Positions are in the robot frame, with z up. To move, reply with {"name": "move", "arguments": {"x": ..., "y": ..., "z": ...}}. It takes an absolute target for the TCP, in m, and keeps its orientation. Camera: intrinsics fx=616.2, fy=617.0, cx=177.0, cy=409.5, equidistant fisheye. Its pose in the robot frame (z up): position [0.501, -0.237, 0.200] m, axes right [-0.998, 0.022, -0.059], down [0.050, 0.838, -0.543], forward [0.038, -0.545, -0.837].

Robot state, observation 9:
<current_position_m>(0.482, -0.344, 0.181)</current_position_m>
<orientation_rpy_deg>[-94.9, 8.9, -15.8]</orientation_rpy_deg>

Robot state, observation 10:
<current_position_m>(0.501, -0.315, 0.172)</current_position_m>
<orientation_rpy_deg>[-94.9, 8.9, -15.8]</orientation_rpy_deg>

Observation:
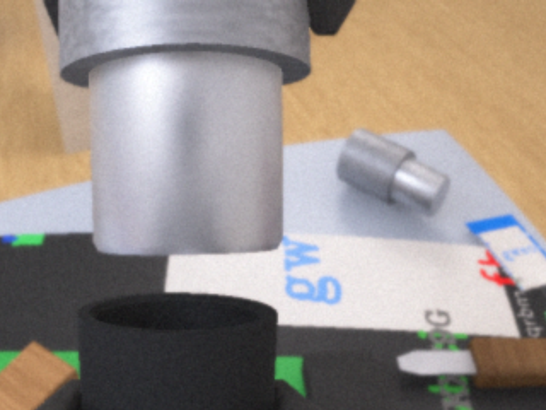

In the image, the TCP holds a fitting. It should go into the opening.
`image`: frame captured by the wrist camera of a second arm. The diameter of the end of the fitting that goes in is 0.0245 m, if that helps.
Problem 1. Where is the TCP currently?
(0.501, -0.315, 0.172)
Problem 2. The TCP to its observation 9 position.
{"name": "move", "arguments": {"x": 0.482, "y": -0.344, "z": 0.181}}
